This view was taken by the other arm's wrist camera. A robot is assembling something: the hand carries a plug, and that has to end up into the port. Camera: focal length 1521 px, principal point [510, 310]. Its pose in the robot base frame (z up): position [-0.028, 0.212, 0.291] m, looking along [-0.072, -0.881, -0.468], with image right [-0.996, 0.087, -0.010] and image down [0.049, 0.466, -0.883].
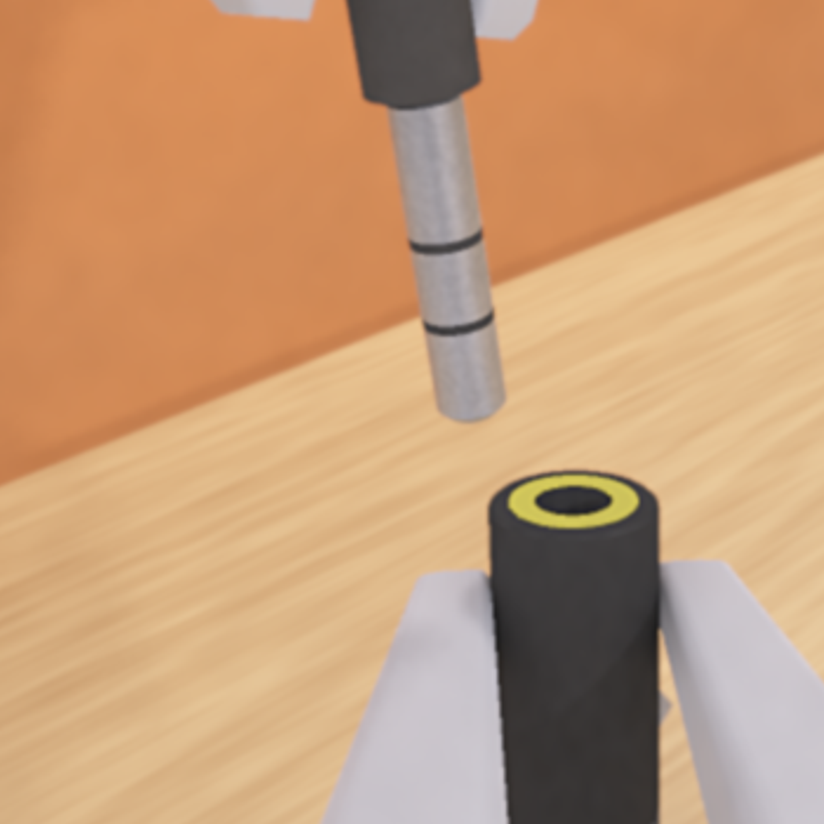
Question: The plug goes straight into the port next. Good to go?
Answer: Not yet. Tilt the plug's back end 6 degrees to the right and 8 degrees further from the camera, pivoting on its tip. Shift the plug 8.8 mm to the right and 1.2 mm nearer to the camera. Then guide it straight in.
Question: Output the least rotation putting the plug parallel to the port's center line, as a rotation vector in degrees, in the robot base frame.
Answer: [7, -6, -1]
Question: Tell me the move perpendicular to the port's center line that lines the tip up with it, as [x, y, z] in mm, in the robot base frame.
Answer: [-8.6, 1.9, 0.4]
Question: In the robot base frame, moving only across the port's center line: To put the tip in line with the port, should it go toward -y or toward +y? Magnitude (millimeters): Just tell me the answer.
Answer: +y, 1.9 mm
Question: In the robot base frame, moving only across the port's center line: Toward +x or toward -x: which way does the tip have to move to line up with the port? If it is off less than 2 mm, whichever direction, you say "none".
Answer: -x
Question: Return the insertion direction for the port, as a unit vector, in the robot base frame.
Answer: [0.00, 0.20, -0.98]
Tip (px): [473, 411]
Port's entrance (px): [573, 500]
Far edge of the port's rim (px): [571, 485]
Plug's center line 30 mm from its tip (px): [422, 87]
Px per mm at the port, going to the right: 11.1
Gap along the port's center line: 8.3 mm
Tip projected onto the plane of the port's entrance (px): [476, 497]
